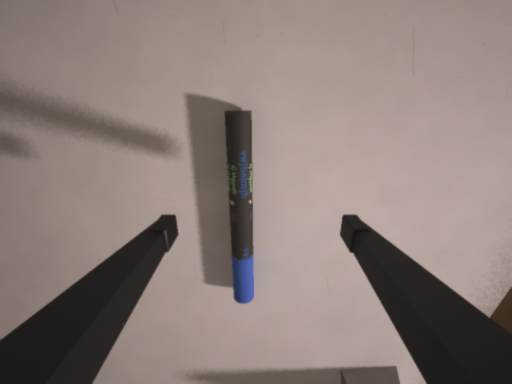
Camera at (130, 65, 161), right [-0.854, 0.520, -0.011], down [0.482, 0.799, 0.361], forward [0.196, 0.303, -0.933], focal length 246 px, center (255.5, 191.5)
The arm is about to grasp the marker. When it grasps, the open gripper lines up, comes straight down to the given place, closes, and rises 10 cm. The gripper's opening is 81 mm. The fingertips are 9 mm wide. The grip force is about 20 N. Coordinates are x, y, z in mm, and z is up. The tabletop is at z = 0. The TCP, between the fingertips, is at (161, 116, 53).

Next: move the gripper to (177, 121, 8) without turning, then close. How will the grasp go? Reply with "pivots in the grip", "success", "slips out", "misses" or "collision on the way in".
success

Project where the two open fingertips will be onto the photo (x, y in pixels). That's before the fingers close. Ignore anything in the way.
(182, 209) and (300, 209)

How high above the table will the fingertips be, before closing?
8 mm

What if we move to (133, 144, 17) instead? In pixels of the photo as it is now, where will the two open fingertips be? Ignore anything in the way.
(254, 211) and (380, 211)

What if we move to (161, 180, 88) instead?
(242, 372) and (425, 374)
